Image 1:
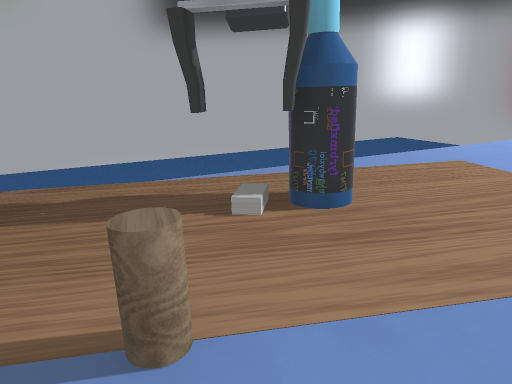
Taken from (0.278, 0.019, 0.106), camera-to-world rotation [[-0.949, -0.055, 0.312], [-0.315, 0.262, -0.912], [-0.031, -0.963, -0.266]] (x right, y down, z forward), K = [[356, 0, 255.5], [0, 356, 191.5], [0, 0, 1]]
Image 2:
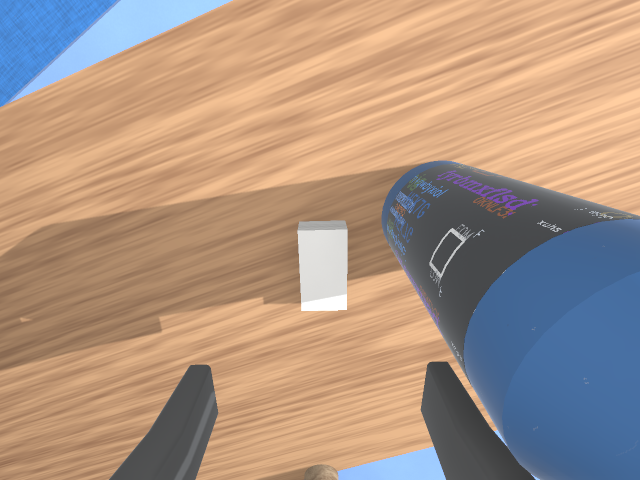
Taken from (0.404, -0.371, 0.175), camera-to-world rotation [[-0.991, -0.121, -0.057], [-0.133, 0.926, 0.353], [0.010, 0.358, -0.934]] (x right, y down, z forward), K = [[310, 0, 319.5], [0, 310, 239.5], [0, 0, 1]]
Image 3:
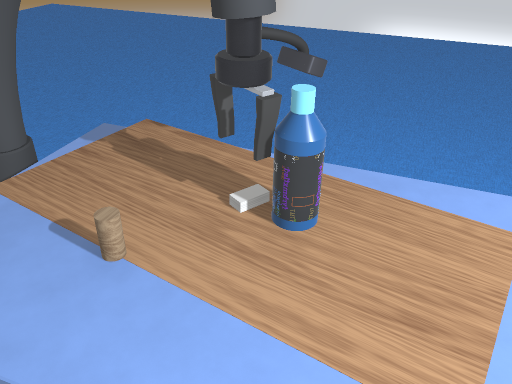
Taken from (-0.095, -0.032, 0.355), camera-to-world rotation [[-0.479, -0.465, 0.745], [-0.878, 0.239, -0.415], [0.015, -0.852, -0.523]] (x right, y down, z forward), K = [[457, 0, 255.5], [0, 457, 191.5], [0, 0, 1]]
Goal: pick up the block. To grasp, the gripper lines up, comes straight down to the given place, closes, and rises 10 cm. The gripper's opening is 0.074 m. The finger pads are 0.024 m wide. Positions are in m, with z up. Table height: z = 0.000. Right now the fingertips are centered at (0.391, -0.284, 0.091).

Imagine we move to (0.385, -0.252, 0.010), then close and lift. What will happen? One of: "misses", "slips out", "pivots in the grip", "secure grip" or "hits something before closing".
misses
